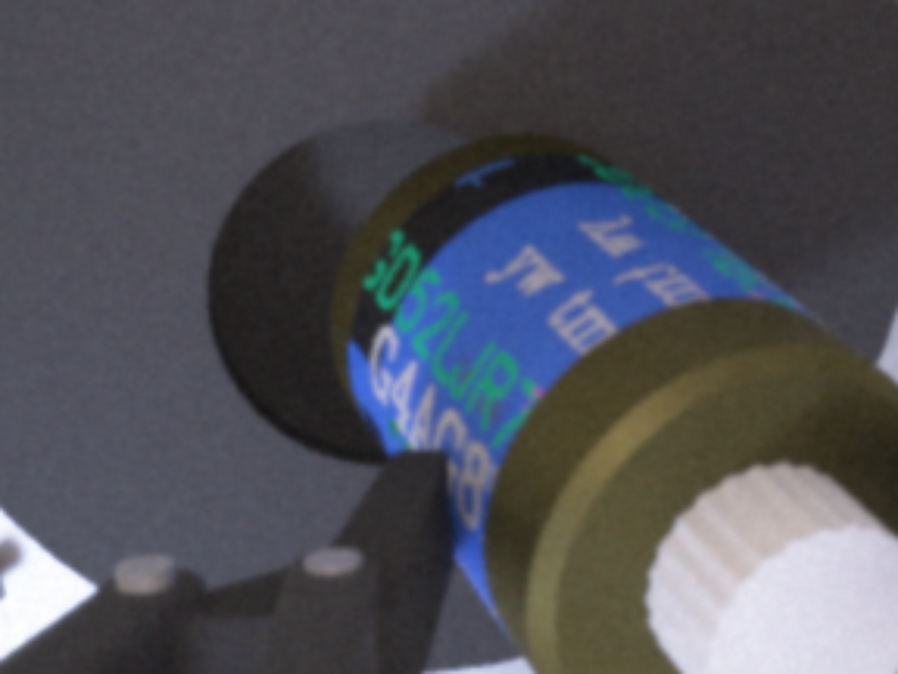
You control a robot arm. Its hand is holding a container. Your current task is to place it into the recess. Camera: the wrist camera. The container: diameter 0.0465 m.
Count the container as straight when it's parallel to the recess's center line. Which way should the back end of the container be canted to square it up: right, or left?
It should be canted left.
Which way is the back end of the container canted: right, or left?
It's canted right.
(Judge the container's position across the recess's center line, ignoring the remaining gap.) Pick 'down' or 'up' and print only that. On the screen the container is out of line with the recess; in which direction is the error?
up
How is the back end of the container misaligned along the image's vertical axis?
Tilted down
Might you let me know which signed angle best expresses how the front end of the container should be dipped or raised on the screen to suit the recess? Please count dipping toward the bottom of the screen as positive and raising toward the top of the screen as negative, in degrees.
+10°
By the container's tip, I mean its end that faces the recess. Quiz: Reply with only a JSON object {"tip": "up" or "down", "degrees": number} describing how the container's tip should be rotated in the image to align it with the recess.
{"tip": "down", "degrees": 10}
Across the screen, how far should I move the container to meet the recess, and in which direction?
14.4 mm to the left
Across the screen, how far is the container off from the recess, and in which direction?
14.4 mm to the right
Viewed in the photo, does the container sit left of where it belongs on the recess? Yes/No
No
